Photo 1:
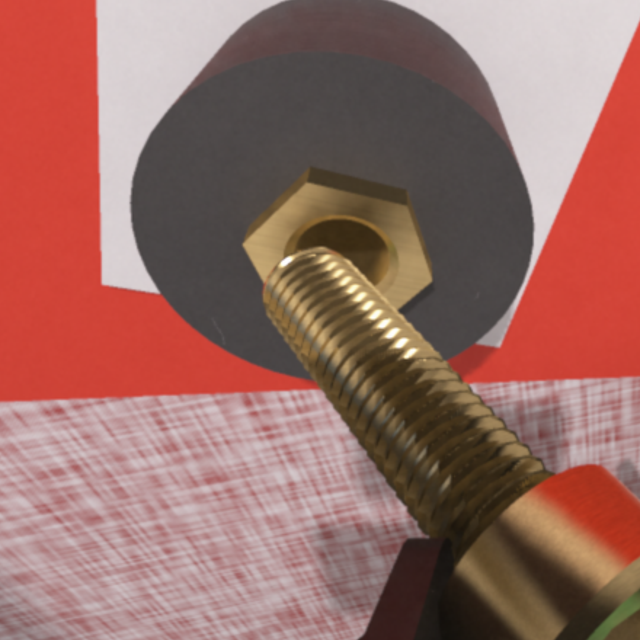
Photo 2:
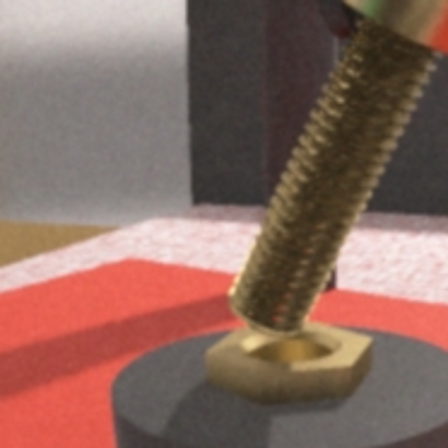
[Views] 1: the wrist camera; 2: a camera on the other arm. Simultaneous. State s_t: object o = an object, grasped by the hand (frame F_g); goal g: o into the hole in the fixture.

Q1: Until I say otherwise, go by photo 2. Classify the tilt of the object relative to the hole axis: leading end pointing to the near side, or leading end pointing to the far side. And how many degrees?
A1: Far side, 16°

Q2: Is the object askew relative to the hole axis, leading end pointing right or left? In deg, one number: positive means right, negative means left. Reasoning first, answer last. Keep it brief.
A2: Leading end at (265, 313)
50 mm back along its center line: (352, 131)
If it were straight, that would be at (259, 103)
The difference has a component of 90.4 px right
At about 4.47 px/mm, that's 90.4 / 4.47 = 20.2 mm
Its tail end leans asin(20.2 / 50) = 24° that way, so its leading end points left
=> -24

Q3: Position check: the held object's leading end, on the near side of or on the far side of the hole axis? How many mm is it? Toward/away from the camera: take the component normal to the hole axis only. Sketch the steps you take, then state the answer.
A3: Photo 2: leading end at (265, 313), hole at (290, 345)
Photo 1: leading end at (308, 286), hole at (342, 263)
Let g be the gap along the axis, d the offset away from photo 2's camera, and s the offset to the right in photo 2
s ≈ -5.9 mm
In photo 2 it looks 7.8 mm out along the axis: 0.95 g + 0.31 d = 7.8
In photo 1 it looks 5.9 mm out along the axis: 0.56 g - 0.58 d - 0.59 s = 5.9
Solving: g = 7.3 mm, d = 2.9 mm
=> Far side, 2.9 mm
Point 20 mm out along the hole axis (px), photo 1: (335, 319)
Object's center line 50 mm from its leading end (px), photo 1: (431, 433)
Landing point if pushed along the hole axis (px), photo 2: (266, 342)
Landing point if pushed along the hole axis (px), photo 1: (312, 267)
